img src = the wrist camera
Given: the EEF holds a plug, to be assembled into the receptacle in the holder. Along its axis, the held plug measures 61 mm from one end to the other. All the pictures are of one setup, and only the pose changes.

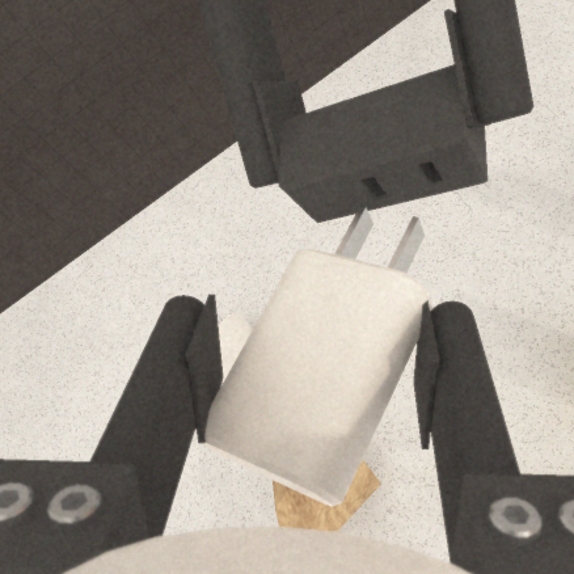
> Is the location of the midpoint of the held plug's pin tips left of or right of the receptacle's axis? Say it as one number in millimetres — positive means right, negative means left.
-1.9
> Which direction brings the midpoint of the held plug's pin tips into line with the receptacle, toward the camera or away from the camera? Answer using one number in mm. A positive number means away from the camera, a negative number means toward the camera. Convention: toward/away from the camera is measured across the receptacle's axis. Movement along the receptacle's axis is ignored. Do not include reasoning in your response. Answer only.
-6.8
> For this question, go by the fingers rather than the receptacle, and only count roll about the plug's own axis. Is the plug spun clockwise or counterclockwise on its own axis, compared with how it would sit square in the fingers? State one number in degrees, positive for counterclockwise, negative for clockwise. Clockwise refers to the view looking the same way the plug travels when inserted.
20
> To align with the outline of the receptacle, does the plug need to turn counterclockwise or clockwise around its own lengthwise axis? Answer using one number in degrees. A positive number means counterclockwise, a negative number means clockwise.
7
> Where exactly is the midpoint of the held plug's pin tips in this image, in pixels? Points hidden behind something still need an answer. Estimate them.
x=393, y=219

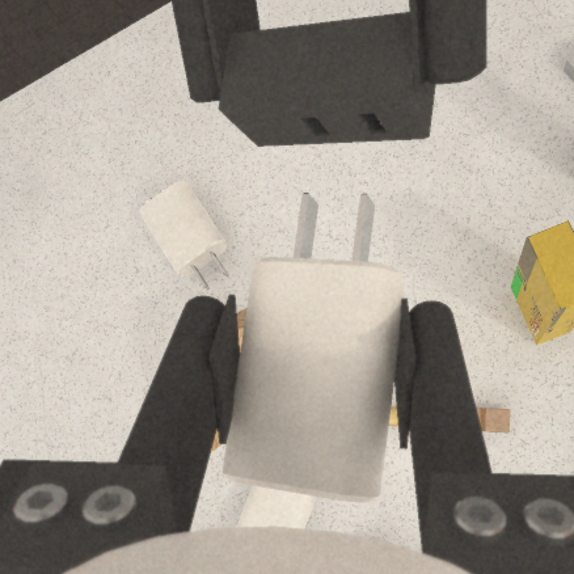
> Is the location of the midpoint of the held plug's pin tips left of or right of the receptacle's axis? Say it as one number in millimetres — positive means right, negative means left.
1.1
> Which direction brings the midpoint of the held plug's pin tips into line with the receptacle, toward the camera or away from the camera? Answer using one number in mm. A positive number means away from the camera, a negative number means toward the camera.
-4.0
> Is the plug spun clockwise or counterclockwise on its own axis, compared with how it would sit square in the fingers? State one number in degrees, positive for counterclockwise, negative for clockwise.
17
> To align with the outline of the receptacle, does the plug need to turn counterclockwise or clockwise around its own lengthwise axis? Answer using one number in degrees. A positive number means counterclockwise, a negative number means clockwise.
4
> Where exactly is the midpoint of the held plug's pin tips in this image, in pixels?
x=339, y=197

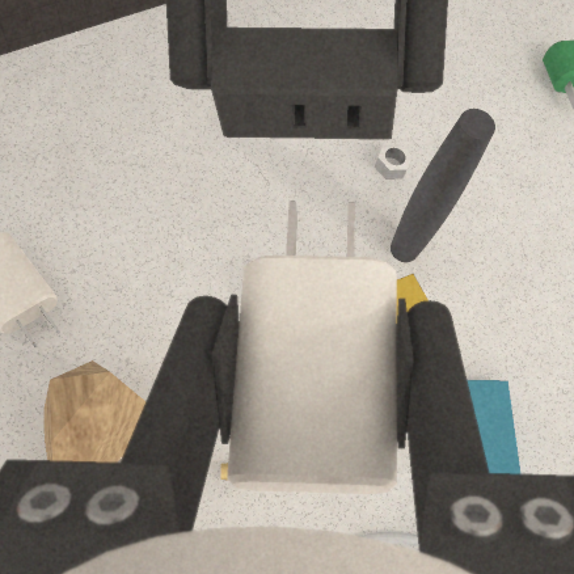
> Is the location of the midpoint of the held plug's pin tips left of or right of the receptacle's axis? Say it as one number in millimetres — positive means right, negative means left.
0.0
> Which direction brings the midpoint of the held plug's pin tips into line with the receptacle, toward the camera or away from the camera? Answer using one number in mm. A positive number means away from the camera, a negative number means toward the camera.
0.0
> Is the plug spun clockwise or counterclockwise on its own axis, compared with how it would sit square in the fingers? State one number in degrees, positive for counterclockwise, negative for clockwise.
0
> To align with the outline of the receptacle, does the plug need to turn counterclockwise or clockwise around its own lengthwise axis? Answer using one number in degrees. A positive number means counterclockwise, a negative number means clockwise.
0
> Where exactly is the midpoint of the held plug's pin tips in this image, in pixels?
x=322, y=208

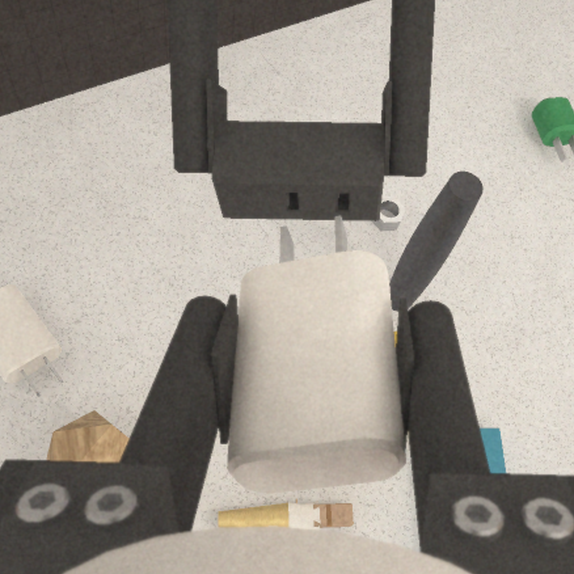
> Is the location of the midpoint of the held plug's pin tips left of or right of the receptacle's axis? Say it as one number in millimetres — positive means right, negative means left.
-0.7
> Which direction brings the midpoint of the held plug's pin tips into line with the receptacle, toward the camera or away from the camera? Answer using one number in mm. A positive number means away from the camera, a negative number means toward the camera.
7.8
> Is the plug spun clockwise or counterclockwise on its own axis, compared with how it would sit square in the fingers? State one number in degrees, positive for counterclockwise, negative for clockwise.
13
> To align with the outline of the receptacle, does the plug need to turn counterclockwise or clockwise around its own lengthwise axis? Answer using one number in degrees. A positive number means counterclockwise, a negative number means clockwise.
-13
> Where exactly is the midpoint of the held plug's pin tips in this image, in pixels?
x=313, y=229

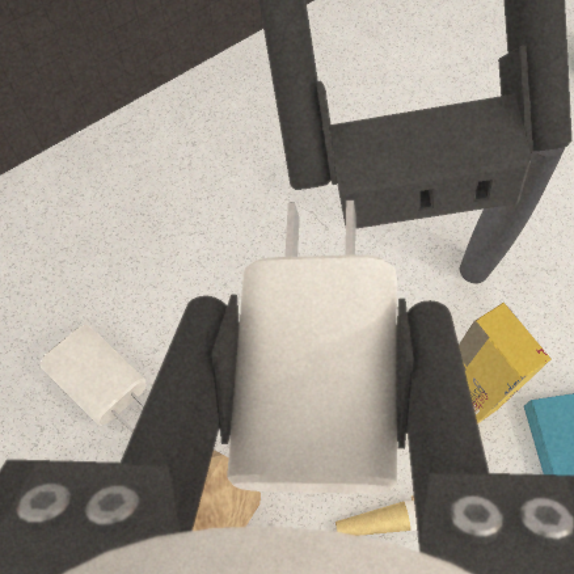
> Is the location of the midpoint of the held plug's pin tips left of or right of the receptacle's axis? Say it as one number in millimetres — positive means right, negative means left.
-29.1
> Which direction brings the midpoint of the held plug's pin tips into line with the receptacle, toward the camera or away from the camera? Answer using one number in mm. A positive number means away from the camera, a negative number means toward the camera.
6.9
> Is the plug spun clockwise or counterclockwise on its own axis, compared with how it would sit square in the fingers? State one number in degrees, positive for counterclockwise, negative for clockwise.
6
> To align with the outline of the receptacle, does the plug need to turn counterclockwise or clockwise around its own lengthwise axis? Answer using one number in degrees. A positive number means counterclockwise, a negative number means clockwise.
0
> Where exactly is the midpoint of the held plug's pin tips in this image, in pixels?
x=322, y=208

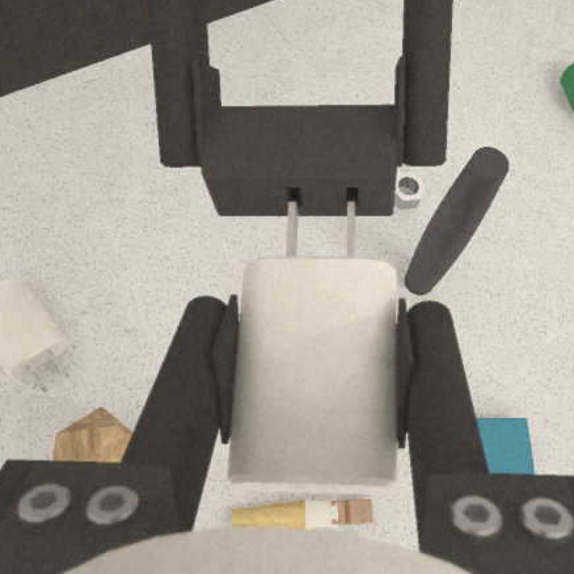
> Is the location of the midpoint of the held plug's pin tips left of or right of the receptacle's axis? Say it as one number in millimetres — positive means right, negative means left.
0.0
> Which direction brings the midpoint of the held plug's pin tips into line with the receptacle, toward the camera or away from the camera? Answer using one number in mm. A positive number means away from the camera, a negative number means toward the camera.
0.0
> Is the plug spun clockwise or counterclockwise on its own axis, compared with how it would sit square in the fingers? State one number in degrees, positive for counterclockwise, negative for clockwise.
2
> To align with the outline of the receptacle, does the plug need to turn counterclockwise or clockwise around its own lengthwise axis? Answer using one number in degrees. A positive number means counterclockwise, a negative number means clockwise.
0
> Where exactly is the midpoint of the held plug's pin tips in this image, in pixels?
x=322, y=207

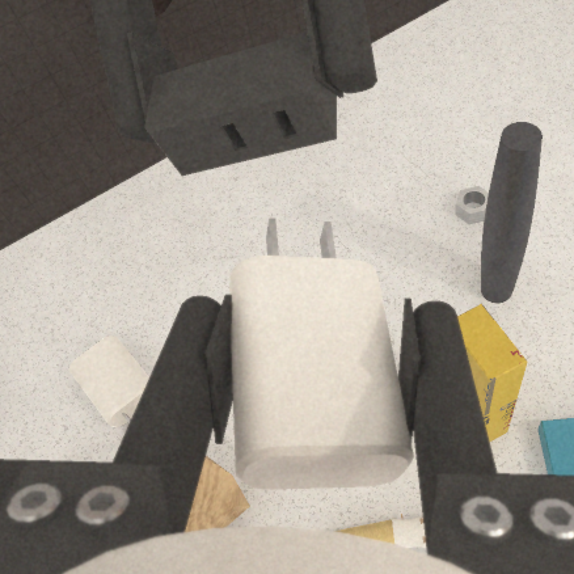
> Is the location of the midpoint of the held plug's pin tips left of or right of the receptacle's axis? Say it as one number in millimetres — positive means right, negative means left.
10.1
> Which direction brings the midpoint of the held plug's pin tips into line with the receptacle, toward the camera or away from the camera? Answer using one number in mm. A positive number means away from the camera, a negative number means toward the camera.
-9.4
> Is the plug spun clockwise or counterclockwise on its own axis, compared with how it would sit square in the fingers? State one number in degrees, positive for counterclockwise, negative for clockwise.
-11
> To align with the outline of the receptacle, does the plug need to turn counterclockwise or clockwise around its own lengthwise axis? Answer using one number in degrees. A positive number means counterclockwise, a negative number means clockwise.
30
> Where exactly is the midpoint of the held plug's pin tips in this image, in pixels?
x=298, y=228
